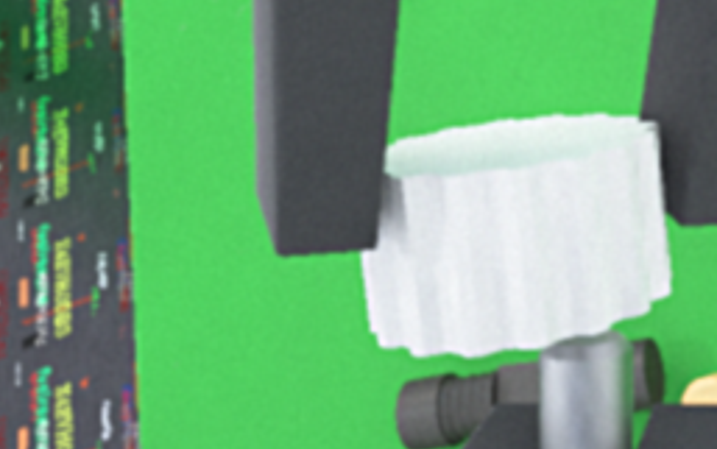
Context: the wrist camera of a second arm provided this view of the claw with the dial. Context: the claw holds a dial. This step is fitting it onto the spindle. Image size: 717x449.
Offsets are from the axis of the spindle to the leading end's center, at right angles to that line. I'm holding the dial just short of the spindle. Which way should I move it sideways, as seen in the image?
Right.
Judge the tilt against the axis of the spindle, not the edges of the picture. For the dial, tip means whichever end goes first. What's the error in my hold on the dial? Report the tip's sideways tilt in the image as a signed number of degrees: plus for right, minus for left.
5°
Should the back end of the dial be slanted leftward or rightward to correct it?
It should be slanted rightward.
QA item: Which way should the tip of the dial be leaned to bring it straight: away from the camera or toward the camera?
The tip should be leaned 4° toward the camera.
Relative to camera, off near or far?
Far
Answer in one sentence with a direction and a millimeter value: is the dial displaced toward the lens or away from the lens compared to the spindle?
It is displaced 5 mm away from the lens.
